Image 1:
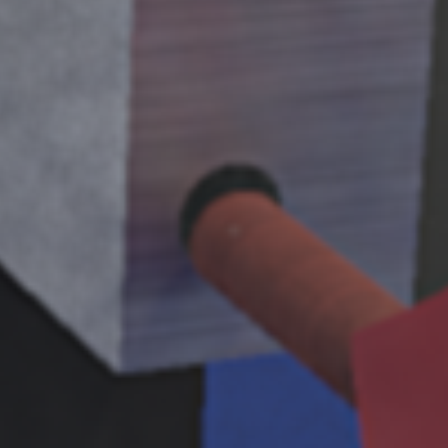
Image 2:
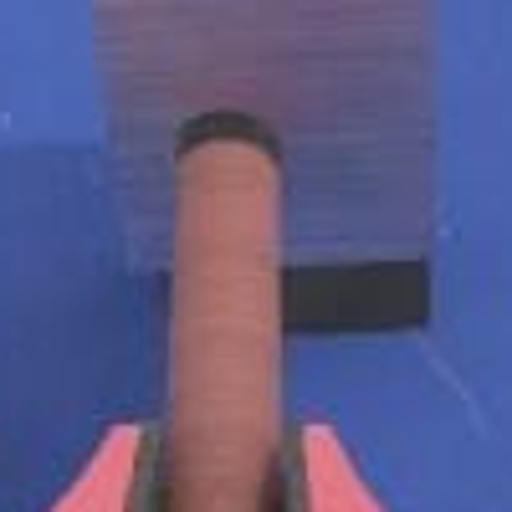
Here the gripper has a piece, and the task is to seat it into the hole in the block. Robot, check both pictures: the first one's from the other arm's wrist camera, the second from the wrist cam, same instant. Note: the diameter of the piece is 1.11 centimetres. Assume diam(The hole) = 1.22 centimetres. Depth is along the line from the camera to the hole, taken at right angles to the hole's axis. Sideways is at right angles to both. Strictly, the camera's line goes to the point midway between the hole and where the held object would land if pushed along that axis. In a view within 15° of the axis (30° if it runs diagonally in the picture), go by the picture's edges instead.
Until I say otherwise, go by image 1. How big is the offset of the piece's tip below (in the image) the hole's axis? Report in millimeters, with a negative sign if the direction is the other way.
+2

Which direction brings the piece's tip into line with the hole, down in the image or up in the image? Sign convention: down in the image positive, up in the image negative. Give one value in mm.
-2

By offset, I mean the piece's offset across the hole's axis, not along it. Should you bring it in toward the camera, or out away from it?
In toward the camera

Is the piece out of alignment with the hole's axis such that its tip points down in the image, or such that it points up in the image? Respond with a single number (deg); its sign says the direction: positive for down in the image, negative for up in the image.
-1
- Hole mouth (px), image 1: [230, 217]
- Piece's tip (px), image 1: [237, 240]
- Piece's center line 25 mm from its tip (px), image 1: [343, 327]
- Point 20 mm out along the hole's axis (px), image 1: [313, 281]
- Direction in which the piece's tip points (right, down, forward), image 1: [-0.42, -0.39, 0.82]
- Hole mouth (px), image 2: [225, 155]
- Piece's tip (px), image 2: [227, 179]
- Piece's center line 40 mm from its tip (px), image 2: [223, 451]
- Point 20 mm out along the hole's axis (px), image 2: [223, 276]
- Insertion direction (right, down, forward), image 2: [0.00, -0.61, 0.79]
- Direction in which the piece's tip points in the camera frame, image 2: [0.00, -0.62, 0.78]
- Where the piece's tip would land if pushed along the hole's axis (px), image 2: [227, 169]
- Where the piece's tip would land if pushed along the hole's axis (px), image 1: [230, 235]
